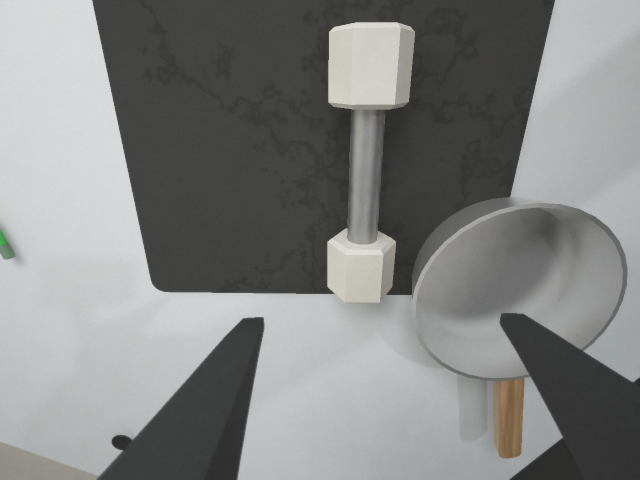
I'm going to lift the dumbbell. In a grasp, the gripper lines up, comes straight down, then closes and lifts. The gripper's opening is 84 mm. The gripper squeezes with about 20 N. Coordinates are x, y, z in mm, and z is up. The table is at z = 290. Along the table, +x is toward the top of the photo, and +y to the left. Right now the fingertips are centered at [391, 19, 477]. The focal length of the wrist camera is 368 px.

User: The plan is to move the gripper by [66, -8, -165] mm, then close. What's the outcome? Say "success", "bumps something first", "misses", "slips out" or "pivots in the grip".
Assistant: pivots in the grip

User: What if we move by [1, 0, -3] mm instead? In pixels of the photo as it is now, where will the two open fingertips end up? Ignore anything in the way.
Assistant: [265, 312] and [497, 309]

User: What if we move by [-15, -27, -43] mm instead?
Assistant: [334, 293] and [510, 290]
